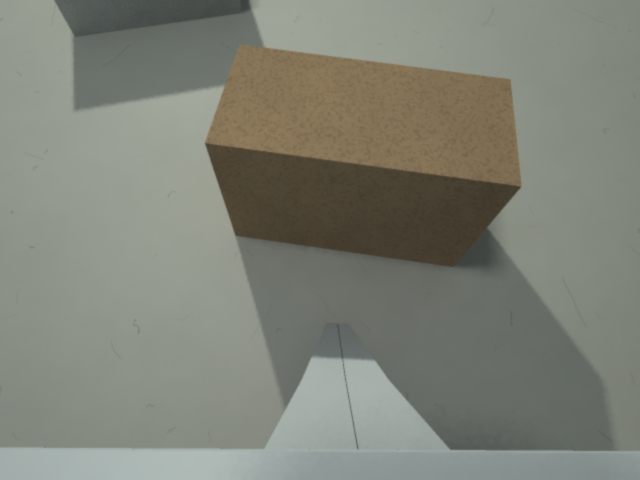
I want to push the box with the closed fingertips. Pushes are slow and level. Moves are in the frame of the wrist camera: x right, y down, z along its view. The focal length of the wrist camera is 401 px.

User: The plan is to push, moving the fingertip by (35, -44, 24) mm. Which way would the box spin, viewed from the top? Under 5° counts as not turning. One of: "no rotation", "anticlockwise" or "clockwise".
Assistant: anticlockwise

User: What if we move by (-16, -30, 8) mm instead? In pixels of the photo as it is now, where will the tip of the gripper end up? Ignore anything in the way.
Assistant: (290, 239)

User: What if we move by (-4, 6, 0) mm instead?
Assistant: (325, 348)
